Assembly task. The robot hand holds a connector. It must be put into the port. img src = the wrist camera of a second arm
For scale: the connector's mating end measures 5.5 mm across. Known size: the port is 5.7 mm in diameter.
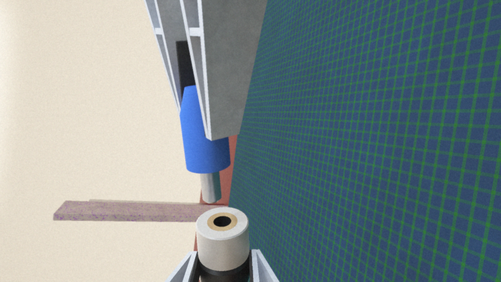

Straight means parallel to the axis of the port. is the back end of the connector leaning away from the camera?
yes
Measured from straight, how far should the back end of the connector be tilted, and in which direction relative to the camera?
4.6°, toward the camera
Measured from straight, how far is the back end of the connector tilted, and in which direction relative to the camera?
4.6°, away from the camera
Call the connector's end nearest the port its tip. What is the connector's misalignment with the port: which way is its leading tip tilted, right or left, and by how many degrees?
Right, 2.3 degrees
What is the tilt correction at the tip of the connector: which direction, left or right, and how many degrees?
Left, 2.3°
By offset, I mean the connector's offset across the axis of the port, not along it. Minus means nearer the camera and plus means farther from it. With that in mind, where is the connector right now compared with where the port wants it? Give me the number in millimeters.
-4.3 mm
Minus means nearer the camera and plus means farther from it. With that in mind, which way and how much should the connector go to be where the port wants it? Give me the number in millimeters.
+4.3 mm
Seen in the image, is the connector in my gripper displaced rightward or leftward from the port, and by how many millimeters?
Leftward, 2.6 mm
